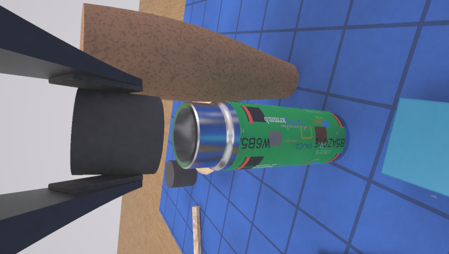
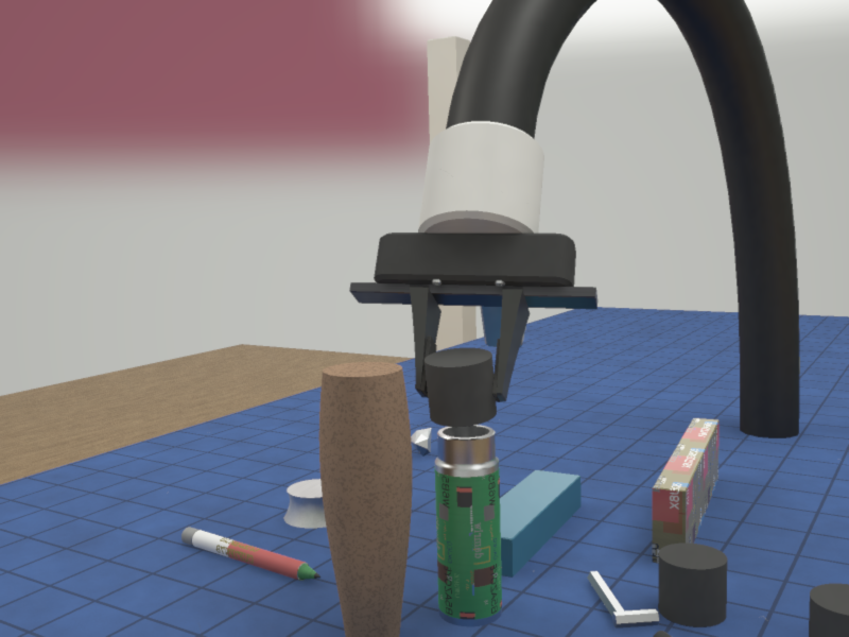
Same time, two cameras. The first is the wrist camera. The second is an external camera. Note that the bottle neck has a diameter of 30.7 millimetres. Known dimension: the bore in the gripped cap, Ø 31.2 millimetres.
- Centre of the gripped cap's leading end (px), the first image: (155,135)
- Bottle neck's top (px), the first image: (183,135)
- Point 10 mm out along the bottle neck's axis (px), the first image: (162,134)
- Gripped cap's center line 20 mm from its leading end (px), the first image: (107,132)
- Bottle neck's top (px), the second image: (466,431)
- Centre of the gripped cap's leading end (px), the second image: (463,415)
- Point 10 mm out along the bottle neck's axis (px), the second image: (465,413)
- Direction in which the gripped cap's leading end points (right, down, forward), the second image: [0.10, 0.97, 0.22]
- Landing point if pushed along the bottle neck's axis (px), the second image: (463,434)
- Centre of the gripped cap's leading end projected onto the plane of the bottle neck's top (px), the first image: (177,135)
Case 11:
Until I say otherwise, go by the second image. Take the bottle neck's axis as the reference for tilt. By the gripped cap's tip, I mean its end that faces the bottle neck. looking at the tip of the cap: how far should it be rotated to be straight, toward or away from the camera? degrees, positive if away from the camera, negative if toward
-6°
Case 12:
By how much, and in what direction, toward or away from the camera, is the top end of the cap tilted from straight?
6° toward the camera
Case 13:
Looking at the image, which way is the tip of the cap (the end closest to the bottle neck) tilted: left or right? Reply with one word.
right
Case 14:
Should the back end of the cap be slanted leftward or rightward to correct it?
It should be slanted rightward.
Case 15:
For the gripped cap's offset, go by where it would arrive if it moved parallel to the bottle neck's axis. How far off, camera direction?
7 mm too close to the camera.
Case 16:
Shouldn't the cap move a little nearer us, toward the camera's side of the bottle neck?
No
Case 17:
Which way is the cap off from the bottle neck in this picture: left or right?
left
